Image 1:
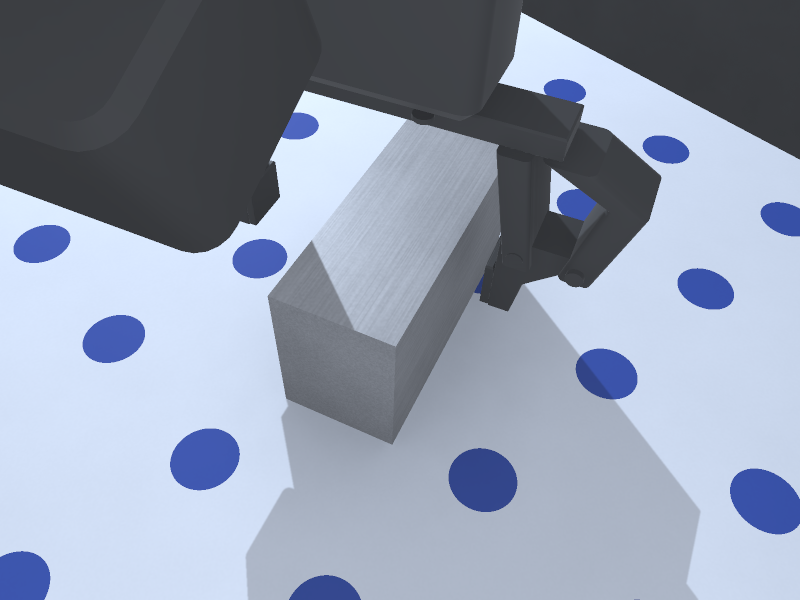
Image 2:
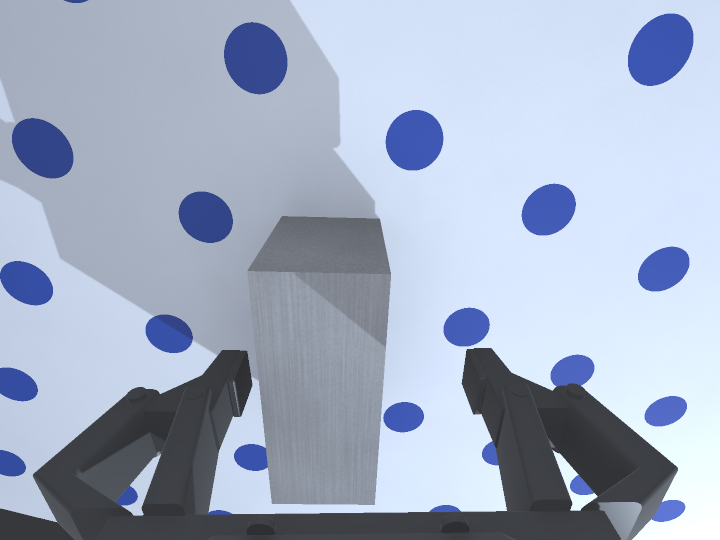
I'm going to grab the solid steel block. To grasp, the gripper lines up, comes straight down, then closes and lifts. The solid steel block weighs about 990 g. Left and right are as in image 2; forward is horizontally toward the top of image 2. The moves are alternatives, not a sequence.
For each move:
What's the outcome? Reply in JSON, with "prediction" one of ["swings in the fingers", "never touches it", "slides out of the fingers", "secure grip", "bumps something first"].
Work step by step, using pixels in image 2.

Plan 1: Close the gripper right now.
Open fingertips: [250, 367] and [463, 366]
Their height above the table: 26 mm
Way in: clear.
The fingers overlap it by 19 mm from their tips.
Width at the pads: 33 mm
Once gripped, the pads press on it head-on.
Weight: about 990 g
Center of mass: [327, 357], 1 mm horizontally from the middle of where it's gripped
The pads can hold that.
Answer: {"prediction": "secure grip"}

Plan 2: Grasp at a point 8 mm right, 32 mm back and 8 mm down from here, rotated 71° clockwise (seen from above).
Open fingertips: [346, 349] and [403, 477]
Their height above the table: 18 mm
Way in: a finger hits the solid steel block at [319, 409].
Answer: {"prediction": "bumps something first"}

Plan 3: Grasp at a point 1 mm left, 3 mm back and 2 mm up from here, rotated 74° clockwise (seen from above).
Open fingertips: [320, 285] and [381, 450]
Their height above the table: 28 mm
Way in: a finger hits the solid steel block at [375, 496].
Answer: {"prediction": "bumps something first"}

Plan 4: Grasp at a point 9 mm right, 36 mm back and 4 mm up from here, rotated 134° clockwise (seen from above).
Open fingertips: [319, 501] and [457, 400]
Their height above the table: 30 mm
Way in: clear.
The fingers overlap it by 15 mm from their tips.
They meet a corner or a slope.
That's too steep for friction to hold.
Answer: {"prediction": "slides out of the fingers"}

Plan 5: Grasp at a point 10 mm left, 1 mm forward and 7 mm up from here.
Open fingertips: [210, 379] and [436, 377]
Their height above the table: 33 mm
Way in: clear.
The fingers overlap it by 12 mm from their tips.
Width at the pads: 33 mm
Once gripped, the pads press on it head-on.
Weight: about 990 g
Center of mass: [327, 357], 0 mm horizontally from the middle of where it's gripped
The pads can hold that.
Answer: {"prediction": "secure grip"}
